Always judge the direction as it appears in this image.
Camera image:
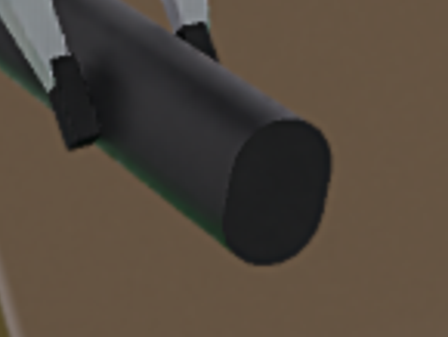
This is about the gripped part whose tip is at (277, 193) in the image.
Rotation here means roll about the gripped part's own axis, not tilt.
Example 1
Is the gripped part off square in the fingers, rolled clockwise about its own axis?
Yes
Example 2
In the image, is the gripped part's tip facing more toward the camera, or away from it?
Toward
